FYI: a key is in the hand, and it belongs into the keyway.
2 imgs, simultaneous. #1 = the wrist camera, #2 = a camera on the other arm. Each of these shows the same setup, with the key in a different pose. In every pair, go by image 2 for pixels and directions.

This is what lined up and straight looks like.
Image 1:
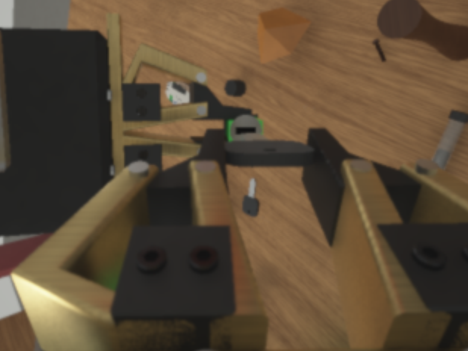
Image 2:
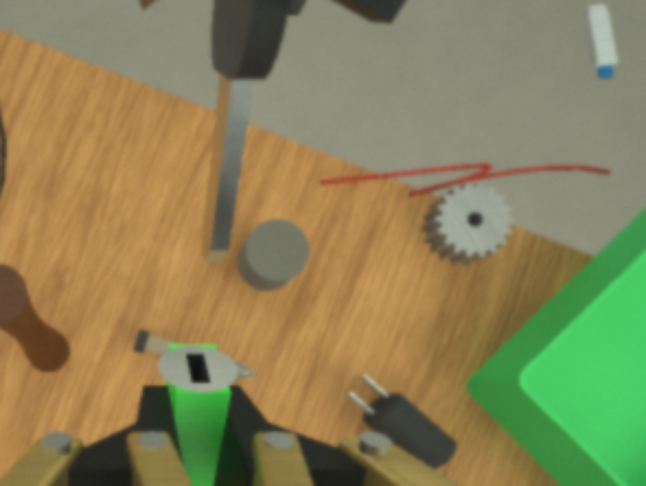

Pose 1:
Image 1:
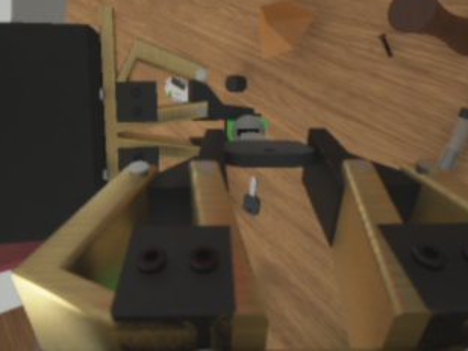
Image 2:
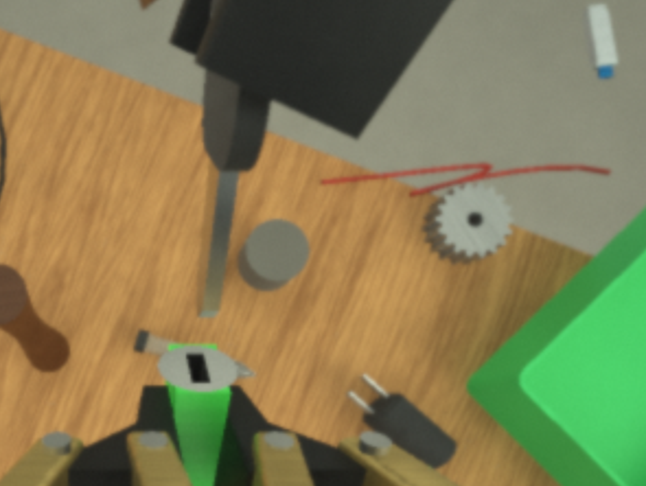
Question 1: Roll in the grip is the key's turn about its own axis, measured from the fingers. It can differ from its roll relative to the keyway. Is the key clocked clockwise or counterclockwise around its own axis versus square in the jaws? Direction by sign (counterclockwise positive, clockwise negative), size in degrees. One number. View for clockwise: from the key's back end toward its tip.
0
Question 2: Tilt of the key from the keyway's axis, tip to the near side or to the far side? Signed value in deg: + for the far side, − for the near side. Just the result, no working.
0
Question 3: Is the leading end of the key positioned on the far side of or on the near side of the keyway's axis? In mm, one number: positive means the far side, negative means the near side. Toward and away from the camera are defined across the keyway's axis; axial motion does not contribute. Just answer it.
0.0
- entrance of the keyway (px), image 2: [197, 367]
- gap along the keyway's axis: 11.4 mm
